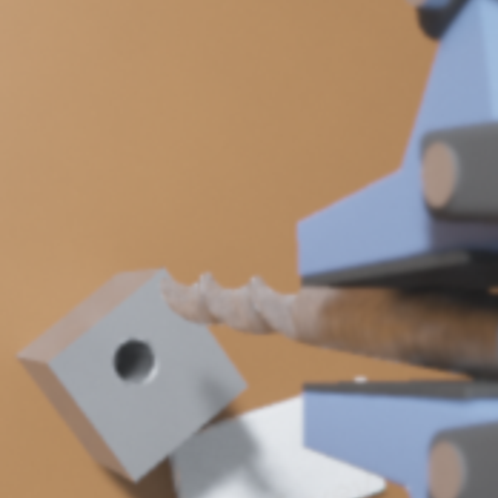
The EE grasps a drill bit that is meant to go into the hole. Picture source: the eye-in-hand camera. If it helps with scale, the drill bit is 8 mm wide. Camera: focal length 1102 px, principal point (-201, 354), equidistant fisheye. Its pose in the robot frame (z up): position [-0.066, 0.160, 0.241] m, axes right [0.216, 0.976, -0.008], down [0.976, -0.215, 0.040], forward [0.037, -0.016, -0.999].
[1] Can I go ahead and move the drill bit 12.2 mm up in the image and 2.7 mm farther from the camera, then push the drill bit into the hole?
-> Not yet. That move goes the wrong way. Swing the drill bit's rear end 3 degrees up in the image, pivoting on its leading end. Move the drill bit 12.2 mm down in the image and 2.7 mm farther from the camera. Then slide it straight in.

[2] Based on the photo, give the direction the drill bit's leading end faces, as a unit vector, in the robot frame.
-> [-0.05, 0.02, -1.00]

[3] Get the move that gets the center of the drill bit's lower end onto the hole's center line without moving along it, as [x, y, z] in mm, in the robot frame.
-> [12.5, -0.6, 0.0]

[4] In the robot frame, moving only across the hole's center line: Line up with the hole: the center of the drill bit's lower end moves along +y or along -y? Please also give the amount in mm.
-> -y, 0.6 mm

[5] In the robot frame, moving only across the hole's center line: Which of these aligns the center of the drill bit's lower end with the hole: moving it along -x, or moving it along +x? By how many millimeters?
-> +x, 12.5 mm

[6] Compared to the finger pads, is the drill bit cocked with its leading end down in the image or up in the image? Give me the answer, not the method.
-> Up

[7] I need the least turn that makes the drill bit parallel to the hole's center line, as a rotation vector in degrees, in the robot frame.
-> [-1, -3, 0]
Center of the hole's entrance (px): (134, 361)
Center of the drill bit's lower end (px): (177, 295)
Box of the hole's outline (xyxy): [113, 339, 155, 383]
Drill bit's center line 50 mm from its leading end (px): (303, 311)
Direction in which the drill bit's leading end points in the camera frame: [0.02, -0.09, 1.00]
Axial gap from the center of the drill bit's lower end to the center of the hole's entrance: 31.1 mm
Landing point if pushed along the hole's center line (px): (125, 297)
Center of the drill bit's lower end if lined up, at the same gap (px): (188, 369)
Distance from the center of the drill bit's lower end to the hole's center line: 12.5 mm
